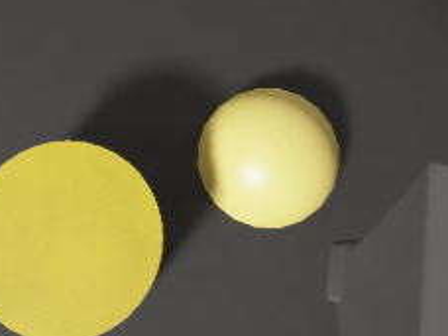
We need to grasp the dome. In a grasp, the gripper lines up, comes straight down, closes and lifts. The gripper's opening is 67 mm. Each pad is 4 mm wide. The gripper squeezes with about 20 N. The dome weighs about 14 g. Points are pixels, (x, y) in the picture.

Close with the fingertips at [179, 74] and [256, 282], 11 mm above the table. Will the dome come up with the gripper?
No.
